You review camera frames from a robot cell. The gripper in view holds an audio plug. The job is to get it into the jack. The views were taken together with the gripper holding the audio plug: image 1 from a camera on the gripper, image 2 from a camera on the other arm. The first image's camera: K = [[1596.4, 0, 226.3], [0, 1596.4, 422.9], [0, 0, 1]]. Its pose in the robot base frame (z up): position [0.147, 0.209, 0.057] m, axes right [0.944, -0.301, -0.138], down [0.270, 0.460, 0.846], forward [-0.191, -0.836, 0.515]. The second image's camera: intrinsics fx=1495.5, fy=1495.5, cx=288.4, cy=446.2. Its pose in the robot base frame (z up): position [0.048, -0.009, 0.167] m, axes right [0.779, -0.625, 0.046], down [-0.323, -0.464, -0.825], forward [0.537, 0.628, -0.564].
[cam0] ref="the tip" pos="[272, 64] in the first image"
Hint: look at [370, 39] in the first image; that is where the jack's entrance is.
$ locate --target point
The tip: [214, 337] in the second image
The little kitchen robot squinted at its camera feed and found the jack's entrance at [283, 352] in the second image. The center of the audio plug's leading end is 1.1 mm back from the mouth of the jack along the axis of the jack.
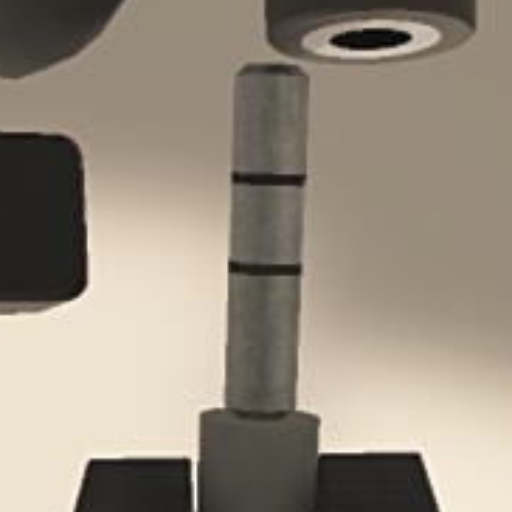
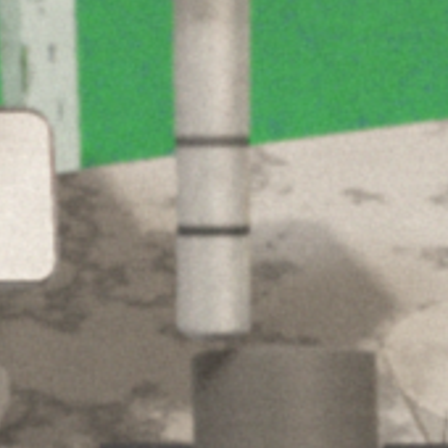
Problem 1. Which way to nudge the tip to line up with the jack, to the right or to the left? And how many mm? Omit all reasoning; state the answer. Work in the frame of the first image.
Right, 8 mm
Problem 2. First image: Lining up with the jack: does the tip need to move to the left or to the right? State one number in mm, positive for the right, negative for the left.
8
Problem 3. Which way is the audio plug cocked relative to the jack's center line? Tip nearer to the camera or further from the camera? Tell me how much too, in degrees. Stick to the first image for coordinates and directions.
Nearer, 11.3 degrees
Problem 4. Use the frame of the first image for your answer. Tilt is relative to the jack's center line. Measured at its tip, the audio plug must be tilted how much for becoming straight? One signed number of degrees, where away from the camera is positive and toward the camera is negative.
+11.3°
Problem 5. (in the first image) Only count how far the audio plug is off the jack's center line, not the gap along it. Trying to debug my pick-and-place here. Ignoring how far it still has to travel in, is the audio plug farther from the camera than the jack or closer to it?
Farther
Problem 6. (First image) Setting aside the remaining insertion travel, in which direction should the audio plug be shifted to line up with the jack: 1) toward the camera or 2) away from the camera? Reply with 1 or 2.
1
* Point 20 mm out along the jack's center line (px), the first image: [377, 281]
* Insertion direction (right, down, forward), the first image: [-0.02, -1.00, 0.03]
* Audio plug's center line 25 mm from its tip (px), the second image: [211, 44]
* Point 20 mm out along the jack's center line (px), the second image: [277, 135]
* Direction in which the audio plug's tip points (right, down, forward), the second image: [0.00, 0.98, 0.21]
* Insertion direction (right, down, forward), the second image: [0.03, 1.00, 0.01]
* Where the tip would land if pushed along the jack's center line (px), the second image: [214, 350]
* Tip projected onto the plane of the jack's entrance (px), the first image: [272, 51]
